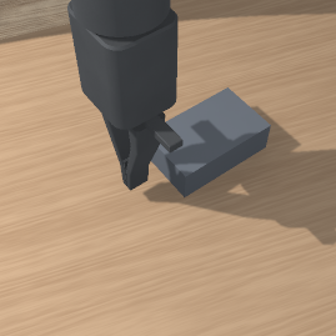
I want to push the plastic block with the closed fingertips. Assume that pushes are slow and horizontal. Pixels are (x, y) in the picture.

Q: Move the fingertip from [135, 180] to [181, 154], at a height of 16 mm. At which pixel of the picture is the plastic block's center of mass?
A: [206, 140]

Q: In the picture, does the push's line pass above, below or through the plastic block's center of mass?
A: Through it

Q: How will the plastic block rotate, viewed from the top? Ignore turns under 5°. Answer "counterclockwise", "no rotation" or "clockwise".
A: no rotation
